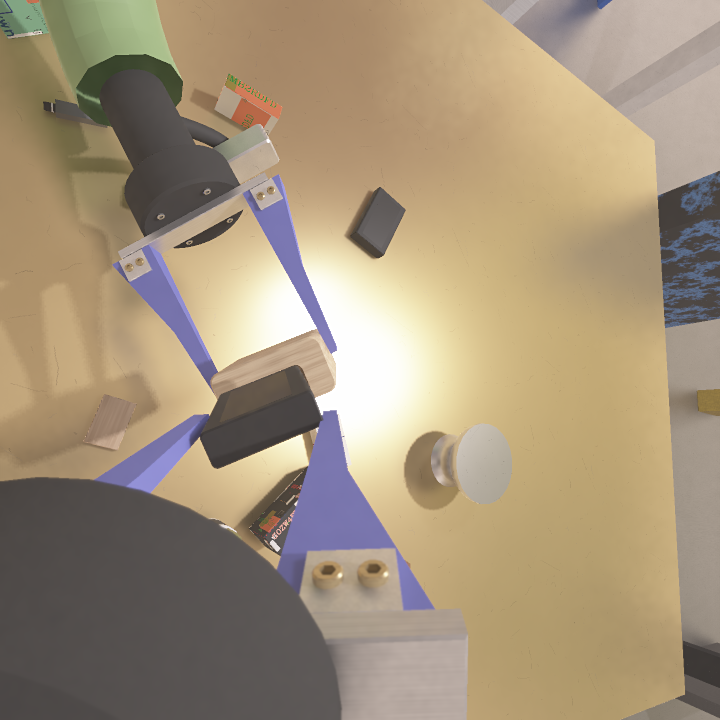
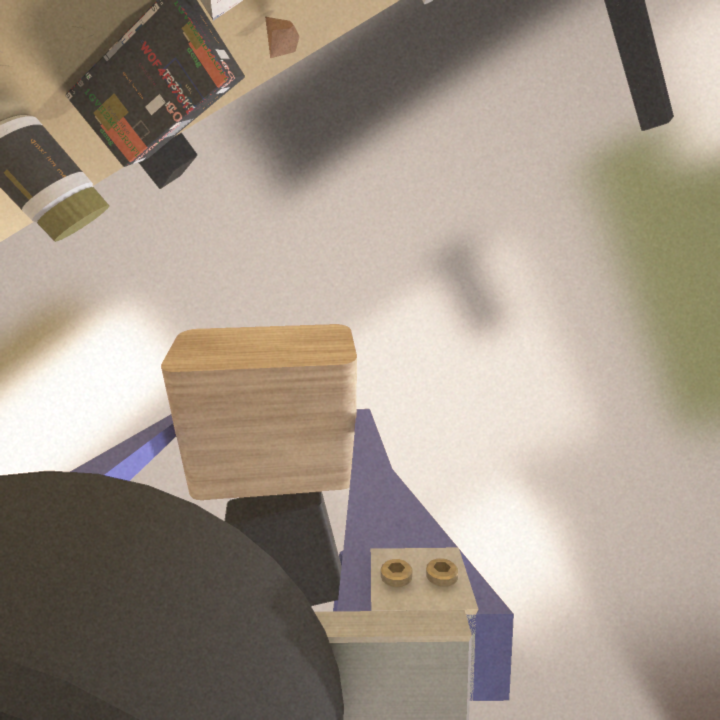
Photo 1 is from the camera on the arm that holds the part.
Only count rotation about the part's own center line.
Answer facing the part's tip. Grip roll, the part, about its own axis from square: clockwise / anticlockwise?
Clockwise
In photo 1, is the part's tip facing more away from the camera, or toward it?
Away
